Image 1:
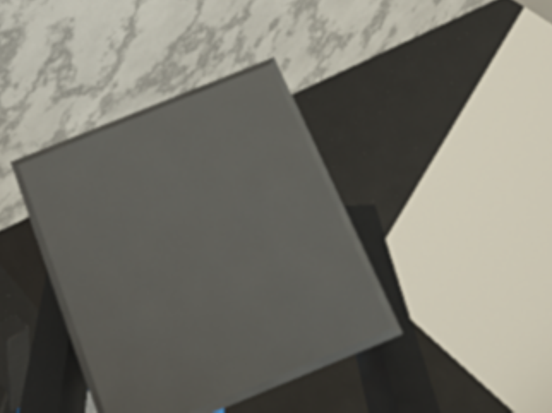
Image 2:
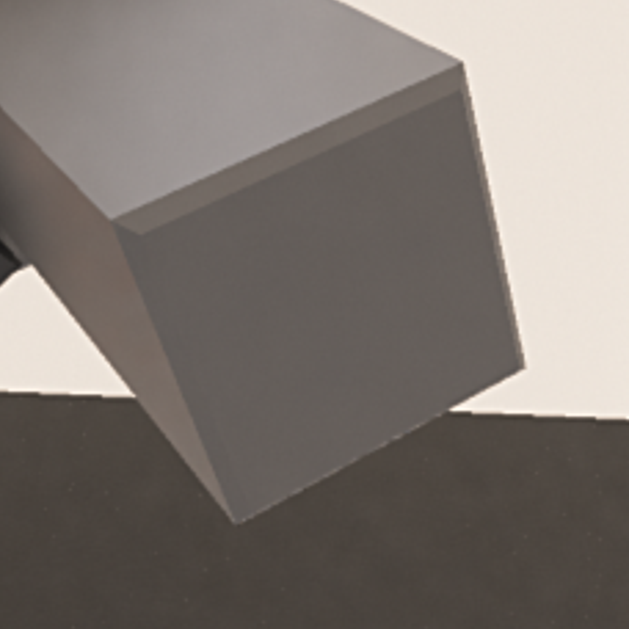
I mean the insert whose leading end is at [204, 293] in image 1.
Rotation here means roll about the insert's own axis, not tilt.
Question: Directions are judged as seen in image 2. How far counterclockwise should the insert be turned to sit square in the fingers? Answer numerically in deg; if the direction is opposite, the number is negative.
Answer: 20

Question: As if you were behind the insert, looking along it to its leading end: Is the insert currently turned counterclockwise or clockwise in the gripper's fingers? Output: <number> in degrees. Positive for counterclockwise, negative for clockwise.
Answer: 20

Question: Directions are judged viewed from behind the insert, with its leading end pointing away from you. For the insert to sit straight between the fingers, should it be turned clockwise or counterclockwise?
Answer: clockwise

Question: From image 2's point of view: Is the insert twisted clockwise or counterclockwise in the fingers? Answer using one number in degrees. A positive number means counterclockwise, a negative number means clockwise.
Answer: -20
